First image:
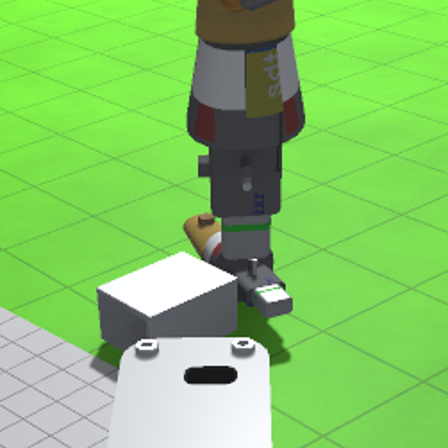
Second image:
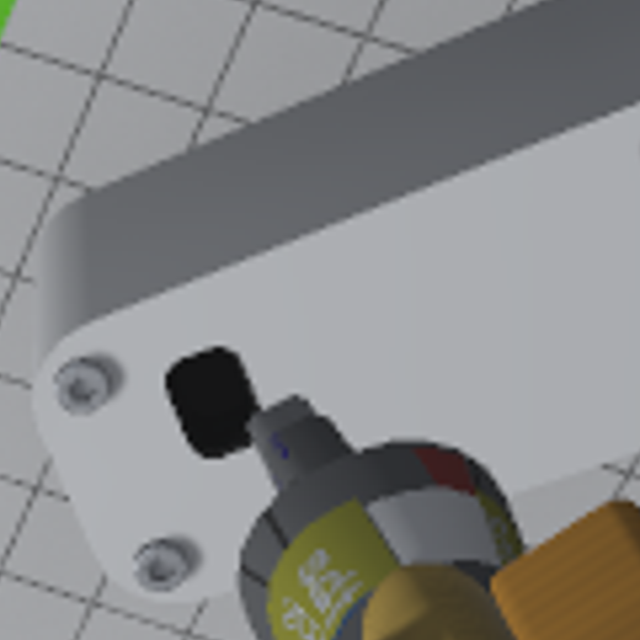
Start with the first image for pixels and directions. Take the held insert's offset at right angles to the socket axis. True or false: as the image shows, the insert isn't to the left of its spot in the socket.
True

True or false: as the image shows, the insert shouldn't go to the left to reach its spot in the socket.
False

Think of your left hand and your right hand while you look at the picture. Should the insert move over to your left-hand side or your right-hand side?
It should move over to the left-hand side.

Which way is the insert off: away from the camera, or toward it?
toward

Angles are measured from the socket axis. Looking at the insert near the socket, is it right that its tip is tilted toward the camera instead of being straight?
No
